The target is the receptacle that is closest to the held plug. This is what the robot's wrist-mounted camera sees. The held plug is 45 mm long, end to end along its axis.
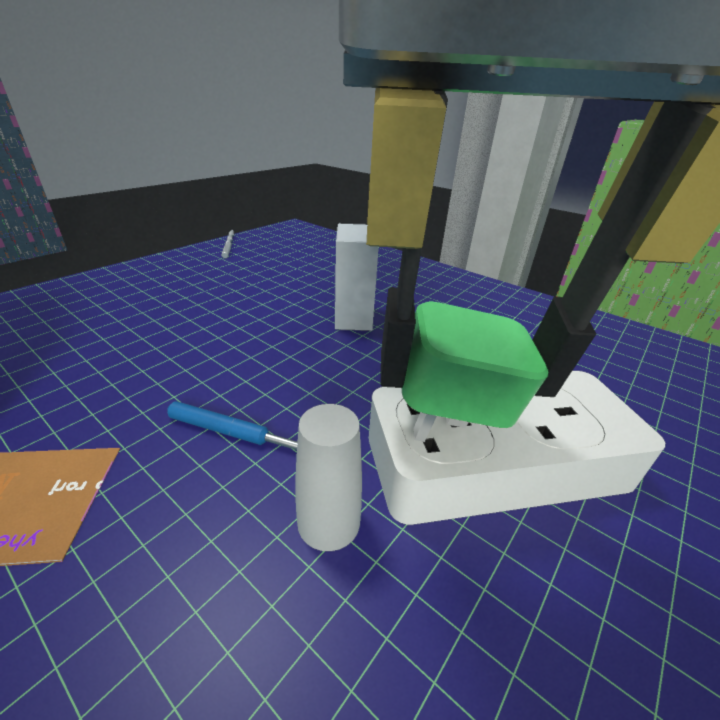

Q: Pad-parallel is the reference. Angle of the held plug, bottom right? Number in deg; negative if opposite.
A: -10

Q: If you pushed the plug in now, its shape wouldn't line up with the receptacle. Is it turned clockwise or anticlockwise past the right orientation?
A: It's turned clockwise past it.

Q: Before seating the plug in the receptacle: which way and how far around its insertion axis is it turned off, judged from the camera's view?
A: clockwise 13°
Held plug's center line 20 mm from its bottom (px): (455, 385)

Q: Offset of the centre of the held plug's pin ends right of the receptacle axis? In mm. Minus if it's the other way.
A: -2
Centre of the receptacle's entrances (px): (443, 423)

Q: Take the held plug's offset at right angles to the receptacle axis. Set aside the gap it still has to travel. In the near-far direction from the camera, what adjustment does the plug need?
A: Move it farther from the camera.

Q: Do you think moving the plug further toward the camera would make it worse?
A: Yes
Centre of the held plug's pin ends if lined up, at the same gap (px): (444, 418)
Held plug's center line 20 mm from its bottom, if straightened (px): (446, 382)

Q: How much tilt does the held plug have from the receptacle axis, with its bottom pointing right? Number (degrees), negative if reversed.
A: -10

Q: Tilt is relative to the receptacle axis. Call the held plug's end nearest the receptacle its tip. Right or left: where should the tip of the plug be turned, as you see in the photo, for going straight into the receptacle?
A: right
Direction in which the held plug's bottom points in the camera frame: [-0.21, 0.77, 0.60]
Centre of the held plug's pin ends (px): (438, 420)
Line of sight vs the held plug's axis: 50 deg
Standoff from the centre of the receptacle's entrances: 3 mm
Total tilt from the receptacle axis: 10 deg
